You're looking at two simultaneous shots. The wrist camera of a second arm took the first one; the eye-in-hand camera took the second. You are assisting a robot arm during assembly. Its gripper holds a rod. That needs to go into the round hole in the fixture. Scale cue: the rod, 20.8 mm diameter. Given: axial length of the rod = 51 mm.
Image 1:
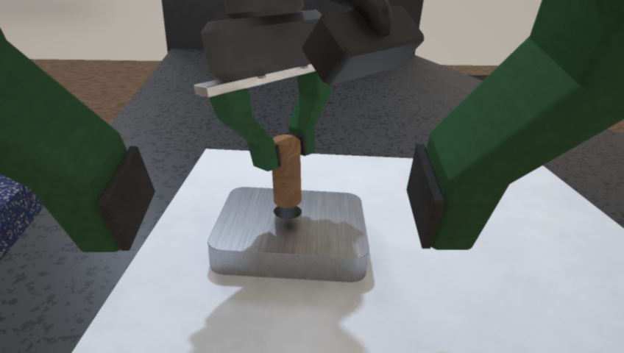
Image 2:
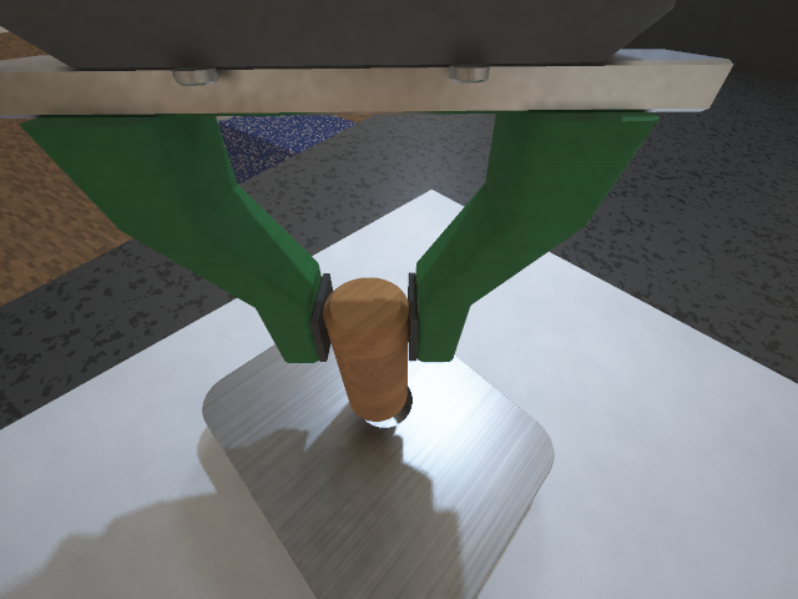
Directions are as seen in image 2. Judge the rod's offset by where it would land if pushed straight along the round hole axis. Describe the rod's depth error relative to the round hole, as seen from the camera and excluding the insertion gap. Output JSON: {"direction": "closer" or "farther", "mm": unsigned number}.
{"direction": "closer", "mm": 3}
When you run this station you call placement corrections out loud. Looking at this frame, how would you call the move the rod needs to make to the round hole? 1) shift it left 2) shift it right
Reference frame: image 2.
2
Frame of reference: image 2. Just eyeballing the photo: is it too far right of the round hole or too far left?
It's too far left.
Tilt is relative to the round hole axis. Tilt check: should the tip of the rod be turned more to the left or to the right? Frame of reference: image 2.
left
